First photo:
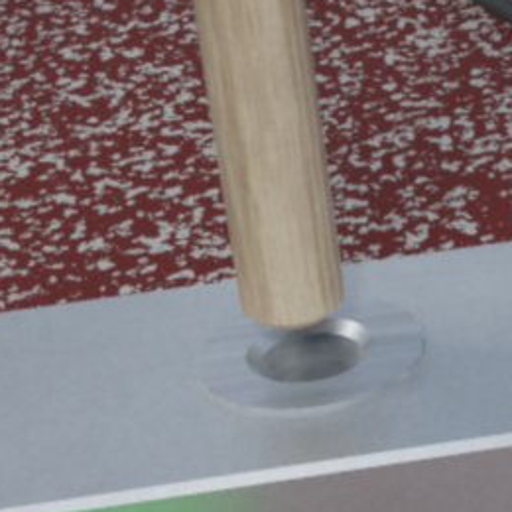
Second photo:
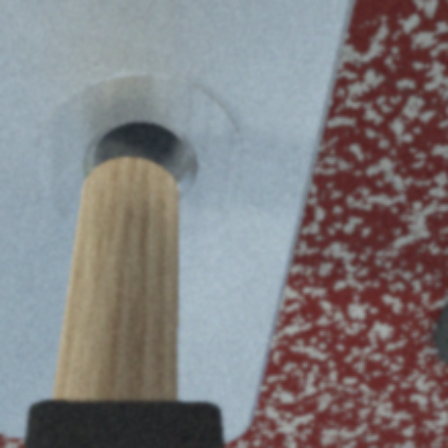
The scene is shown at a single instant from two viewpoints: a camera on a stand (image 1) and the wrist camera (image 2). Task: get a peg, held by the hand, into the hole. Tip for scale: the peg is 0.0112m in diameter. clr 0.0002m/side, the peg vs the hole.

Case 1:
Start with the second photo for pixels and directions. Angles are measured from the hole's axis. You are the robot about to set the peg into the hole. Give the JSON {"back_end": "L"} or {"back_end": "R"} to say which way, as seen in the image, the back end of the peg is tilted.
{"back_end": "L"}

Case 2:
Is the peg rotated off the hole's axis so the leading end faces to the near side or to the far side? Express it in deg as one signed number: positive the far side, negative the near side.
0.1

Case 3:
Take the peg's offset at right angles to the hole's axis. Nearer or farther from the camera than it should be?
nearer

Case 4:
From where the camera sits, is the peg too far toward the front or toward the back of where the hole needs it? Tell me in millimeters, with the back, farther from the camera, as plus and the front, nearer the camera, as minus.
-1 mm

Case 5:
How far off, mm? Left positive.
1 mm

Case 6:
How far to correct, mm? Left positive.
-1 mm
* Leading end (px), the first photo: [294, 309]
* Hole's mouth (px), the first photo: [309, 349]
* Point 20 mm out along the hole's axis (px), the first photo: [285, 186]
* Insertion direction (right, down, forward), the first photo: [0.05, 0.89, 0.45]
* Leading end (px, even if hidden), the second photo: [131, 190]
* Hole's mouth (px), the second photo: [140, 168]
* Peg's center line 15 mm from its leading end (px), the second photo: [124, 279]
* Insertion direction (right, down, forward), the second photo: [-0.01, -0.68, 0.73]
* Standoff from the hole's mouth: 6 mm
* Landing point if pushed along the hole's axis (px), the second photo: [131, 161]
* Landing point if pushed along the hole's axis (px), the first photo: [301, 356]

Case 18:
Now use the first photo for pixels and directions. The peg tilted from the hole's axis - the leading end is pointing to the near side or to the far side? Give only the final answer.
Far side

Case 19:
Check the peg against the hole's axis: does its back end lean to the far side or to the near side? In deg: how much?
2.3° to the near side
